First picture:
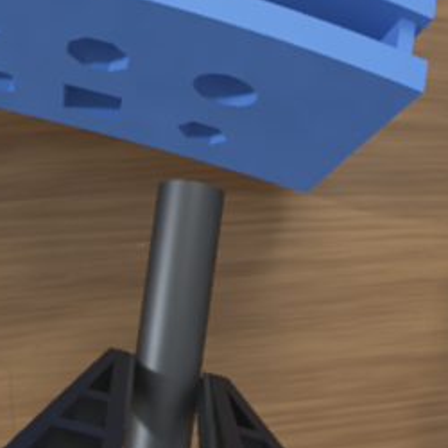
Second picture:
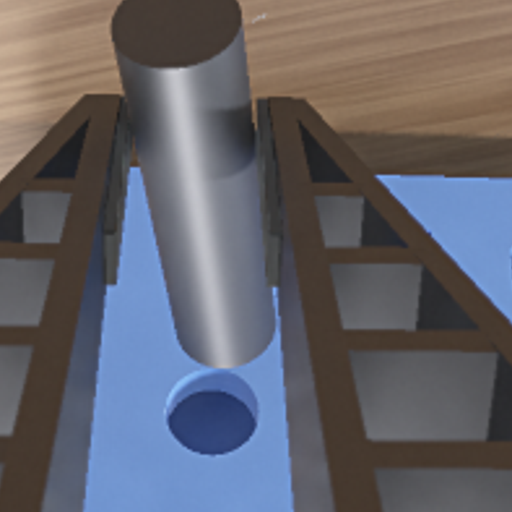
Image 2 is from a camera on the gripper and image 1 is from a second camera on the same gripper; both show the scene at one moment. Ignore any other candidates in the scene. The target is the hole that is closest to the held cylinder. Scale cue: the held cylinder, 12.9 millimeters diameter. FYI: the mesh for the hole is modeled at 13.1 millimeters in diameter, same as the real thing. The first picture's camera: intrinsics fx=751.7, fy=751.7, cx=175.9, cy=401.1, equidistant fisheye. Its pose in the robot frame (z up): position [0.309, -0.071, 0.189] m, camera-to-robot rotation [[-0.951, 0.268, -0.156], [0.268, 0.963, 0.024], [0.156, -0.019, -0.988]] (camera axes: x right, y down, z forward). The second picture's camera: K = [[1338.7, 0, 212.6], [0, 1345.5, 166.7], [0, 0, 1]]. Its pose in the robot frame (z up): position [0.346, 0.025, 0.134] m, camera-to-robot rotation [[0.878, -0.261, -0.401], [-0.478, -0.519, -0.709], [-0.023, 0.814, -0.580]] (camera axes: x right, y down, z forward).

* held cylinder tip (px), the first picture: (191, 189)
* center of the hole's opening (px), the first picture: (224, 90)
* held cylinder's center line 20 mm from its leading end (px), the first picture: (177, 291)
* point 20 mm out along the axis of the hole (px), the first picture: (201, 179)
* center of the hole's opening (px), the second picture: (212, 411)
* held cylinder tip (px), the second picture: (225, 324)
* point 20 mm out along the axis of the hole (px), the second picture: (215, 343)
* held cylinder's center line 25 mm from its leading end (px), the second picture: (205, 201)
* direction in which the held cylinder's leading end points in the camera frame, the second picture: [0.10, 0.64, 0.76]
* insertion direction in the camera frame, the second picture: [-0.02, 0.58, 0.81]
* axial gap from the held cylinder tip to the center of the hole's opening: 2.20 cm
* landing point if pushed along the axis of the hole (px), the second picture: (221, 400)
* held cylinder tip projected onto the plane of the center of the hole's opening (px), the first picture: (217, 91)
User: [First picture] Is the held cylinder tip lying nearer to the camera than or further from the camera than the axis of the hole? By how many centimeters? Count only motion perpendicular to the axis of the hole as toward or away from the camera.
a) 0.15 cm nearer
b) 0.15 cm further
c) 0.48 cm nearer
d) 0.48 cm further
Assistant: b
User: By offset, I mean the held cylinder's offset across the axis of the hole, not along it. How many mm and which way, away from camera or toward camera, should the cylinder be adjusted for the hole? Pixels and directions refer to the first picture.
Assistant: 1.5 mm toward the camera.
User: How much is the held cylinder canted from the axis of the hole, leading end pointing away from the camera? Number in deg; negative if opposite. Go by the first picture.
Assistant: -5
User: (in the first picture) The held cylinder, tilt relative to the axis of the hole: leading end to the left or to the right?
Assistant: left
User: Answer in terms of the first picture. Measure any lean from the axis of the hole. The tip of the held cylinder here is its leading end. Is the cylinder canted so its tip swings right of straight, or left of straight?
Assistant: Left
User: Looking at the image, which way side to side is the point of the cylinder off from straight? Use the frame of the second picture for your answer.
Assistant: Right
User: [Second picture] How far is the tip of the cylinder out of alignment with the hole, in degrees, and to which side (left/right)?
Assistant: 7 degrees, right
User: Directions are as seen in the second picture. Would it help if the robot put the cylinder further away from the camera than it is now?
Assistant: No
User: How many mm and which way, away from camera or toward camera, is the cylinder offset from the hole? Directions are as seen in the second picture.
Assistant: 1.6 mm away from the camera.
